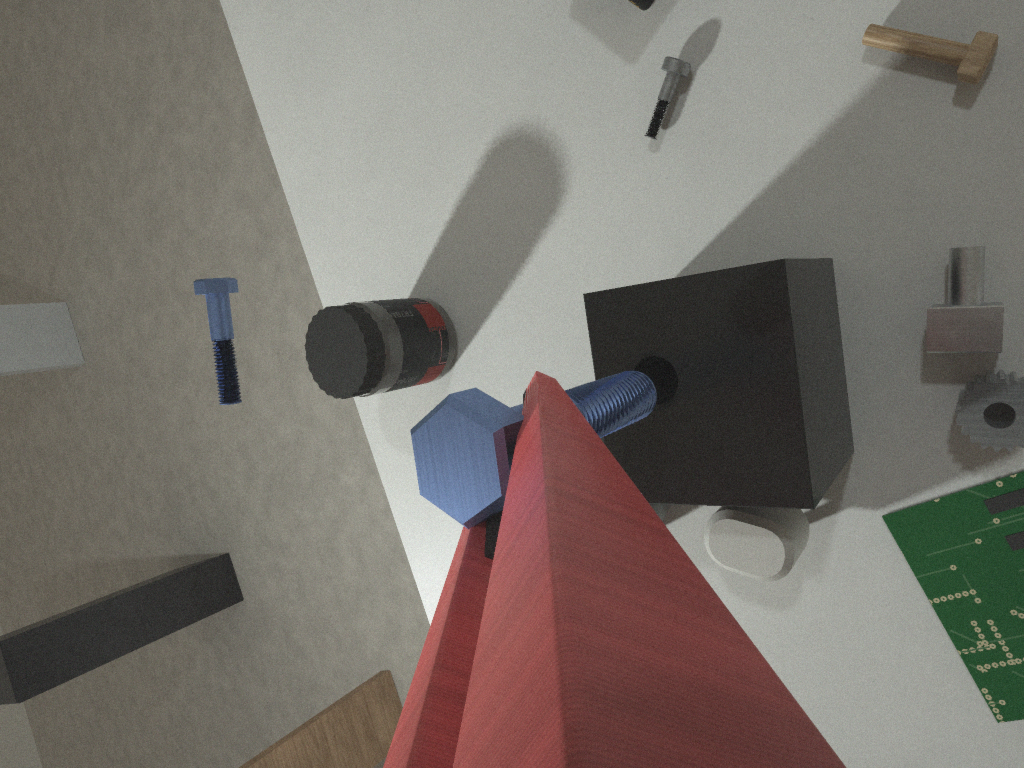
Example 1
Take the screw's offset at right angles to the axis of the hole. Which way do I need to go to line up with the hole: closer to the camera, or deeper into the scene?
Deeper into the scene.
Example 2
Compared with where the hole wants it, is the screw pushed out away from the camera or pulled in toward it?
Pulled in
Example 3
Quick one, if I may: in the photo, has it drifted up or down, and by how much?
Down, 2.0 mm
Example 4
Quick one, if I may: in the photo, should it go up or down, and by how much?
Up, 2.0 mm
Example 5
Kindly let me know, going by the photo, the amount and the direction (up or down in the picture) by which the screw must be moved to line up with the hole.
Up, 2.0 mm
